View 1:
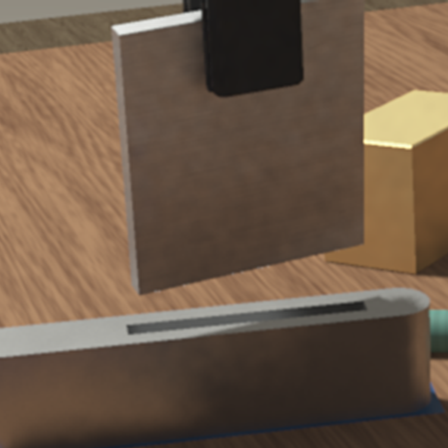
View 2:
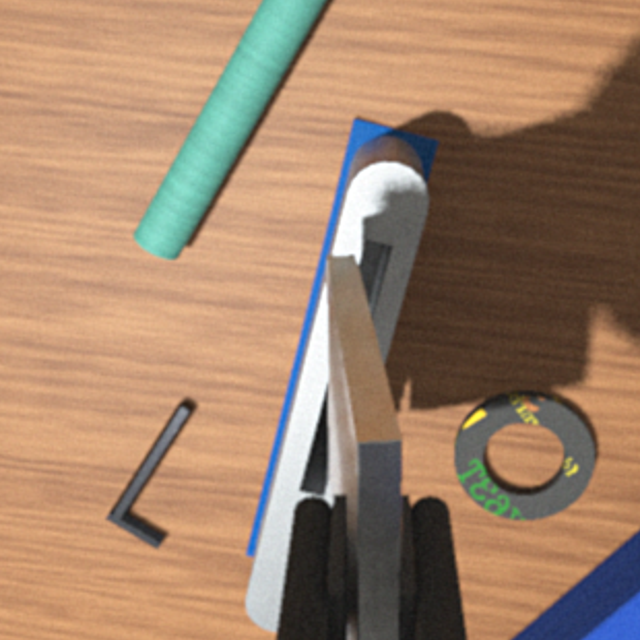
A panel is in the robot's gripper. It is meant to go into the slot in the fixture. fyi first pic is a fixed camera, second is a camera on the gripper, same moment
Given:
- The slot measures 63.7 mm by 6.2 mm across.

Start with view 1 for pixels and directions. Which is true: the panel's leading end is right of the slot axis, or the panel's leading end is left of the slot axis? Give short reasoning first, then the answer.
Leading end at (250, 264), slot at (247, 317)
Gap along the axis ≈ 15.0 mm
Pushed straight in, it lands at (253, 316)
Its miss has a component of 5.8 px right
Scale that way ≈ 3.78 px/mm
Offset = 5.8 / 3.78 = 1.5 mm
Final answer: right
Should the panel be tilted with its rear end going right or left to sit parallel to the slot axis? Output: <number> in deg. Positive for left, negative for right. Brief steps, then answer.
Leading end at (250, 264)
30 mm back along its center line: (246, 161)
If it were straight, that would be at (243, 157)
The difference has a component of 1.9 px right
At about 3.95 px/mm, that's 1.9 / 3.95 = 0.5 mm
Its rear end leans asin(0.5 / 30) = 1° that way, so its leading end points left
Final answer: 1
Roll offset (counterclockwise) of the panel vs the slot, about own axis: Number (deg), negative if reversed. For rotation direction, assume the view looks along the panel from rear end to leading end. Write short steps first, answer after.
Across its leading end, its midline runs from (135, 291) to (359, 239)
Matched to the slot, that would run from (129, 276) to (369, 253)
So it's rolled about 14° counterclockwise
Final answer: 14
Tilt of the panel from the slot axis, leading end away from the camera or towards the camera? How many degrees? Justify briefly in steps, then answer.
If it were straight, the panel would be seen about 66° from end-on
It's seen about 60° from end-on
Its rear end leans 66 - 60 = 6° towards the camera, so its leading end points away from the camera
Final answer: away, 6°
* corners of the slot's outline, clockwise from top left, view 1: (126, 324), (363, 300), (367, 310), (127, 335)
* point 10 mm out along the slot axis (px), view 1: (245, 283)
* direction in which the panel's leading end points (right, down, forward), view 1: [0.01, 0.84, 0.54]
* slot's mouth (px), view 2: (343, 374)
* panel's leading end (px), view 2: (342, 398)
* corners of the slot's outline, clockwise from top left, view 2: (364, 238), (393, 245), (324, 496), (298, 491)
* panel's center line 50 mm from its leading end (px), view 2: (364, 548)
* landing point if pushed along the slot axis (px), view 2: (344, 367)
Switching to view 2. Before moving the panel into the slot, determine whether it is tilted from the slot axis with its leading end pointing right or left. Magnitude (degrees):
left, 6°
